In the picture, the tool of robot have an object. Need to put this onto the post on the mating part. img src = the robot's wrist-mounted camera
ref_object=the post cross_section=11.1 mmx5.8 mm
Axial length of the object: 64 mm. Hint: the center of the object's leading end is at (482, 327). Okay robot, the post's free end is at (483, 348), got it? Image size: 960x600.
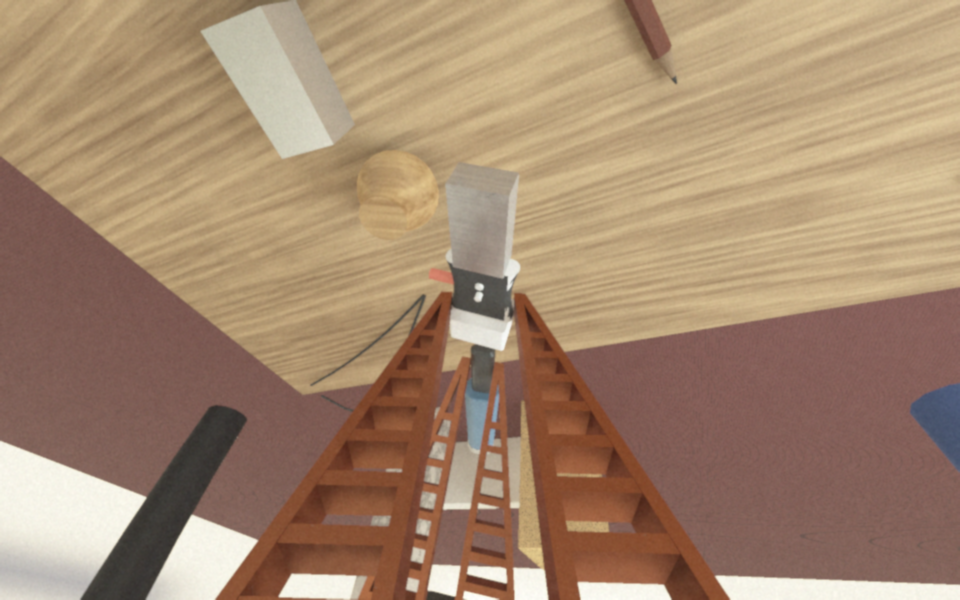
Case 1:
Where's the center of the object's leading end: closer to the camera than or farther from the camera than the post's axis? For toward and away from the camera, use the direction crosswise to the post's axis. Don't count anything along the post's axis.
Closer

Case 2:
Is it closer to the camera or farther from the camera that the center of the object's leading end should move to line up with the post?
Farther

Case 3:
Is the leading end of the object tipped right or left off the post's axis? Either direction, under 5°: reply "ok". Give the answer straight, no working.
ok

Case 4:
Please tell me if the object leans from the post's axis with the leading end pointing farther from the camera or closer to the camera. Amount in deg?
0°

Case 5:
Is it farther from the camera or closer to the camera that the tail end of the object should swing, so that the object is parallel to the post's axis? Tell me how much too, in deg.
0°

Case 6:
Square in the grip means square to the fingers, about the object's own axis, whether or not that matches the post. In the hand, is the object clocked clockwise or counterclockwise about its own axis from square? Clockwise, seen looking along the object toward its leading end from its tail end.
Clockwise

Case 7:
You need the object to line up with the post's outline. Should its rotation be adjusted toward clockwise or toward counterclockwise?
It should be adjusted toward counterclockwise.

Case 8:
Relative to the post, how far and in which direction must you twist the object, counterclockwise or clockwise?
Twist it 7° counterclockwise.

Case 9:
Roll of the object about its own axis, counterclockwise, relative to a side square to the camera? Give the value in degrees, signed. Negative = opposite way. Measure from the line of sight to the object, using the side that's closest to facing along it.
-17

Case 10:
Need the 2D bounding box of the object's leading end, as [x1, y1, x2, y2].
[450, 306, 512, 351]

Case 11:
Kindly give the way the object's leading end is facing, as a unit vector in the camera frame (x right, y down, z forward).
[0.00, 0.61, 0.80]

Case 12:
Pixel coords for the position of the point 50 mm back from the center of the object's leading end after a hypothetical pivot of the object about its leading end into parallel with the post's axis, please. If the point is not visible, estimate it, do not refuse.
(483, 224)

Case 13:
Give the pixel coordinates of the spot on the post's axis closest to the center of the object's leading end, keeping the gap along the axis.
(483, 318)

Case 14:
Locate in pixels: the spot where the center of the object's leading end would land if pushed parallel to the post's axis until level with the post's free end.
(481, 357)
